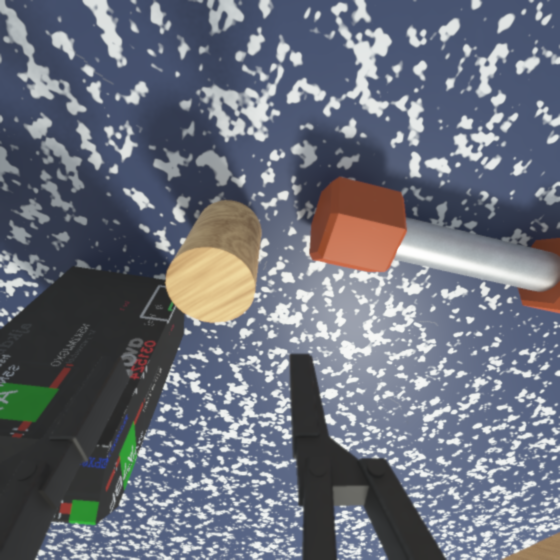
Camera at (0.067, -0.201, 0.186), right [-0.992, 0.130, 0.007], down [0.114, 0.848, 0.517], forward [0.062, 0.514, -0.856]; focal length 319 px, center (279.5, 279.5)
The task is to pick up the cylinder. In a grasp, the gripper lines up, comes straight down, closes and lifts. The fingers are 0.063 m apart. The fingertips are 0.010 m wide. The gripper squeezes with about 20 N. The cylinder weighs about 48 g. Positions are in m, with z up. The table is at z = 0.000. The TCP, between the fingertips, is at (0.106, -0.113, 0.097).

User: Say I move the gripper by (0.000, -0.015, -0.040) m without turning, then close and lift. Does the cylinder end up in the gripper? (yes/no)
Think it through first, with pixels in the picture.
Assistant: Open fingertips: (147, 280) and (281, 278)
Their height above the table: 0.057 m
Way in: clear.
The fingers overlap it by 0.008 m from their tips.
Width at the pads: 0.039 m
Once gripped, the pads press on it head-on.
Weight: about 48 g
Center of mass: (221, 255), 0.000 m horizontally from the middle of where it's gripped
The pads can hold that.
Answer: yes
